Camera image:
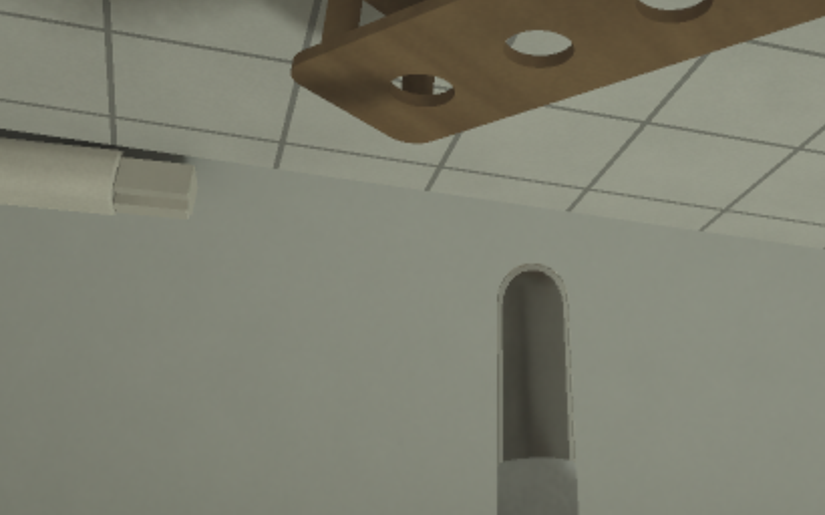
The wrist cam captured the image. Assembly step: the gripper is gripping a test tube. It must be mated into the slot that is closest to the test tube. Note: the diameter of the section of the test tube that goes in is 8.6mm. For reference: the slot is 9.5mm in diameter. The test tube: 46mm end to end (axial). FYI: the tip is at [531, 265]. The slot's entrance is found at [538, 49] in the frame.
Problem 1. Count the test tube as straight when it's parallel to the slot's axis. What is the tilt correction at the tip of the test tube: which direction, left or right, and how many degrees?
Right, 2.6°
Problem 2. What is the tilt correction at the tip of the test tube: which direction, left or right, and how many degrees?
Right, 2.6°
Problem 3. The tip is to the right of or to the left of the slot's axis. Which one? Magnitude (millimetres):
0 mm
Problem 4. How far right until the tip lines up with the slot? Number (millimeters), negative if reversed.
0
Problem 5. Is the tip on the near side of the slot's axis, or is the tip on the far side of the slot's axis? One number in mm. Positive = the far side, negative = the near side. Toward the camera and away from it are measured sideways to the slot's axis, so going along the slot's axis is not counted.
+5
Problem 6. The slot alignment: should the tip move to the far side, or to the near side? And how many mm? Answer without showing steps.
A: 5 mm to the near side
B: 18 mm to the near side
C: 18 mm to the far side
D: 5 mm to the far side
A
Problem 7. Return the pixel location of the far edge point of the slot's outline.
[538, 68]
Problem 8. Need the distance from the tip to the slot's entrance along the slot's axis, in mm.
28 mm
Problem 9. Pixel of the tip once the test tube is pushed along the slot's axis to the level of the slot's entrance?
[536, 69]
